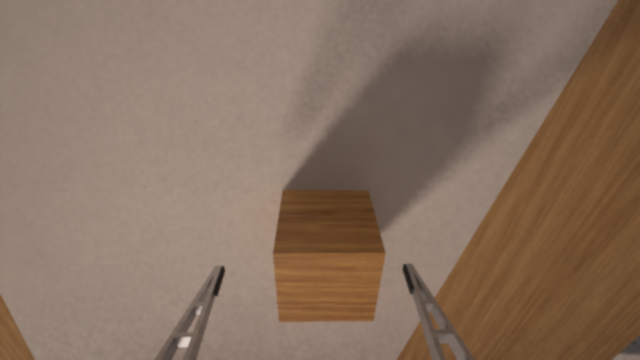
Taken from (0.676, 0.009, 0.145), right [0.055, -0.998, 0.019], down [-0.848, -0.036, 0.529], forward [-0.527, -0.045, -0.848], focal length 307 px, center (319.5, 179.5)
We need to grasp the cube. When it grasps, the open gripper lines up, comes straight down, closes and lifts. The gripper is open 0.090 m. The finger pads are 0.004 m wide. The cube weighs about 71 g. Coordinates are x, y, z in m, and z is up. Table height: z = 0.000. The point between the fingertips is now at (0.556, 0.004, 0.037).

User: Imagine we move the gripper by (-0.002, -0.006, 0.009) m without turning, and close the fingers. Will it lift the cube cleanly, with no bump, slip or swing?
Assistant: Yes.

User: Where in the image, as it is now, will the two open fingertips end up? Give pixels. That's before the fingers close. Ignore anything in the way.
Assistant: (233, 286) and (417, 284)

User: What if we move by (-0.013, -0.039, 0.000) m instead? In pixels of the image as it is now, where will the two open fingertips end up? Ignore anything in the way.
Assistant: (302, 286) and (469, 285)

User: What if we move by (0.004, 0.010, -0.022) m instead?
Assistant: (215, 231) and (375, 230)

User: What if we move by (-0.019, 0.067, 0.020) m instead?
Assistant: (74, 326) and (266, 323)

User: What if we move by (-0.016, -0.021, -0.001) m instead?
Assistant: (268, 288) and (435, 286)
